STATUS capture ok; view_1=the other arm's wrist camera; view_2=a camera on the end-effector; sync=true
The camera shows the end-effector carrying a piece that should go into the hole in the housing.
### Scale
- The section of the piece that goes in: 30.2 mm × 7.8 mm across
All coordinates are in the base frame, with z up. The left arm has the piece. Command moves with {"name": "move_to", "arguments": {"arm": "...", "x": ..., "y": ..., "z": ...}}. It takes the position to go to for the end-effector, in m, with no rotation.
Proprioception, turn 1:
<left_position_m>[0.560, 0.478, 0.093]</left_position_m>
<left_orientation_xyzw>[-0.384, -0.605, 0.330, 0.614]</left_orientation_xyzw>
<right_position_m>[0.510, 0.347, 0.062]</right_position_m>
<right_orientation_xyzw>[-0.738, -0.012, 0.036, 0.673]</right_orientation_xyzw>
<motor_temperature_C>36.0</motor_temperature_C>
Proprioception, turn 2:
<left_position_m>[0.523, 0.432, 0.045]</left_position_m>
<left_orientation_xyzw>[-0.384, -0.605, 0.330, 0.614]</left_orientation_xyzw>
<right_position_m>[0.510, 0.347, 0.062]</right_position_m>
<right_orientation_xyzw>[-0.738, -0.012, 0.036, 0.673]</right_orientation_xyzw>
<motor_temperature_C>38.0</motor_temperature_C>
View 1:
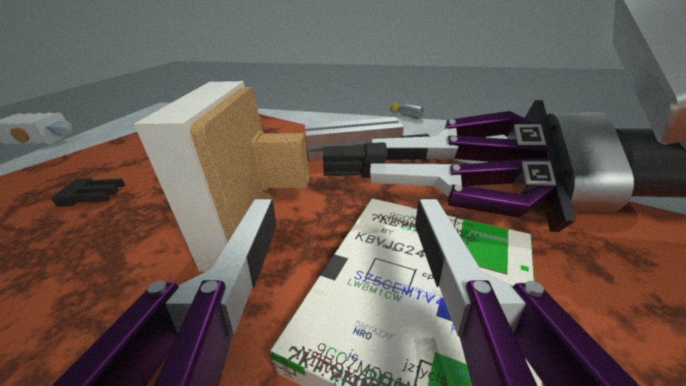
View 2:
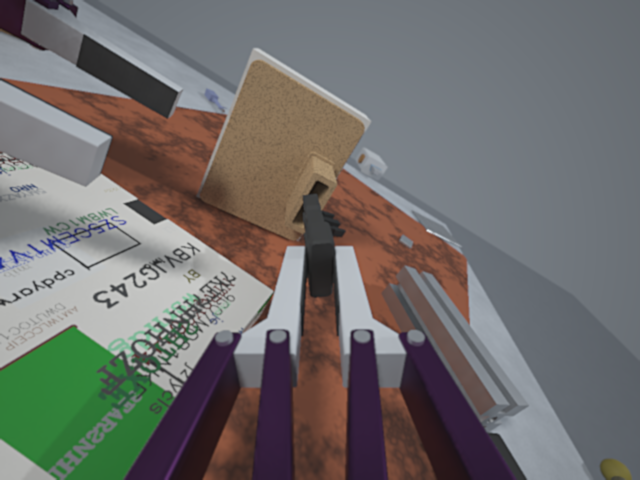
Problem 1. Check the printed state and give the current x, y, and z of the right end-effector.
[0.510, 0.347, 0.062]
